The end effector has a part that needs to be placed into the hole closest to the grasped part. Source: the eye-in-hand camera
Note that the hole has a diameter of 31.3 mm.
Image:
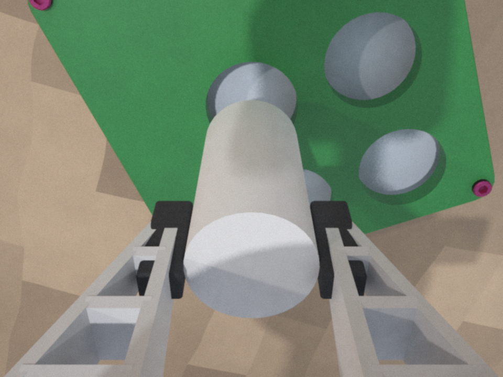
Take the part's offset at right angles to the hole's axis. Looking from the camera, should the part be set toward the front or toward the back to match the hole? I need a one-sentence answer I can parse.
It should be set toward the front.
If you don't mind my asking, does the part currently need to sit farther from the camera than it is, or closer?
closer
